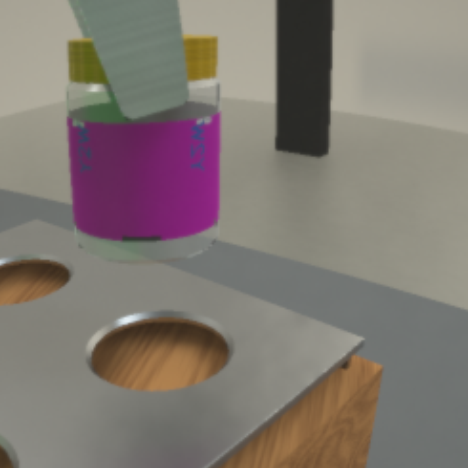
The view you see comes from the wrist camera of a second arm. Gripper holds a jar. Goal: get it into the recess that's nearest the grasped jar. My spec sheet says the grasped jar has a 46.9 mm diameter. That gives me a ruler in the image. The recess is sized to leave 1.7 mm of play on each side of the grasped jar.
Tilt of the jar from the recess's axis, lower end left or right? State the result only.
left
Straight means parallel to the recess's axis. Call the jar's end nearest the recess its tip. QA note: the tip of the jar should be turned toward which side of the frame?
Right
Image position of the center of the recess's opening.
[159, 346]
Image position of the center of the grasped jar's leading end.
[146, 239]
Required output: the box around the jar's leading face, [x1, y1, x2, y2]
[81, 218, 211, 264]
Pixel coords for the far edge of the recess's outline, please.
[156, 313]
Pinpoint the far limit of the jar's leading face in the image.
[145, 218]
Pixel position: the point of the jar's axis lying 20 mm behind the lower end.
[145, 180]
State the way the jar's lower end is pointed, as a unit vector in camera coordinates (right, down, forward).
[-0.01, 0.87, 0.50]
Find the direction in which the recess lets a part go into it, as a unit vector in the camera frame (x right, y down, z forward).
[0.02, 0.86, 0.52]
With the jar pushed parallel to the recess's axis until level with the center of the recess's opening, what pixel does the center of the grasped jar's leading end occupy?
[154, 348]
